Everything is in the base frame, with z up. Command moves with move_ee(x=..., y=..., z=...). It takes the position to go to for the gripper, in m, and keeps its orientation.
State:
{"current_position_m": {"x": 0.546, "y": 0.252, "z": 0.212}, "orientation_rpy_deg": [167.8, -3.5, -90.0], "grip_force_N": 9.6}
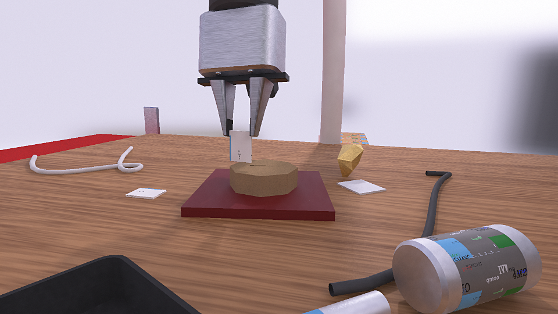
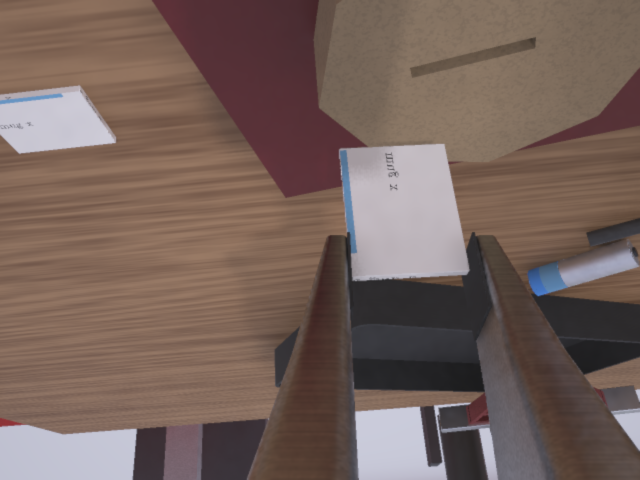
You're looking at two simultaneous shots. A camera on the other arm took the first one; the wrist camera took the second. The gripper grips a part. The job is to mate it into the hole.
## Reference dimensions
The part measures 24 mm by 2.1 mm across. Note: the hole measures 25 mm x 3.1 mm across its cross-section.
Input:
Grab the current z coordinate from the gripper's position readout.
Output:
0.212 m

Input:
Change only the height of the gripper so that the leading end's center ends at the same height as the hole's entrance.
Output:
move_ee(x=0.546, y=0.252, z=0.205)

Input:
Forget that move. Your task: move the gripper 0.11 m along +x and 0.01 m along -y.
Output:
move_ee(x=0.656, y=0.242, z=0.212)
